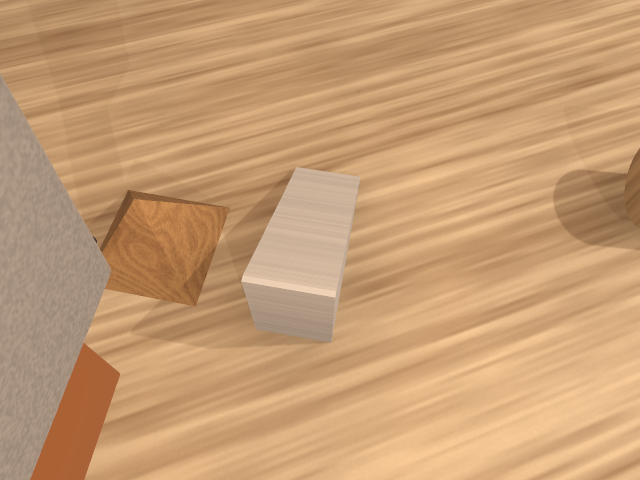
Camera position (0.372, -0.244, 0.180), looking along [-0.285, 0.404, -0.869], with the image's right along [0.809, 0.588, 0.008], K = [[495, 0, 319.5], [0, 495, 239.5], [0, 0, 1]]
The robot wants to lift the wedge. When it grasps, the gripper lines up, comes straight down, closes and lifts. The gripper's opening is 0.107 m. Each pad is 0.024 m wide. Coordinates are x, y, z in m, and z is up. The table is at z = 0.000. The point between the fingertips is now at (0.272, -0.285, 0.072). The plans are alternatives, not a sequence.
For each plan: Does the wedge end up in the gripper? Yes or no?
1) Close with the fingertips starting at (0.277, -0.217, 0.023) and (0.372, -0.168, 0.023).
Yes
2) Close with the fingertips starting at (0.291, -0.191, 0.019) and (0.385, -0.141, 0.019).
Yes
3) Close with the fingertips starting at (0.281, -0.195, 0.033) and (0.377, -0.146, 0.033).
Yes
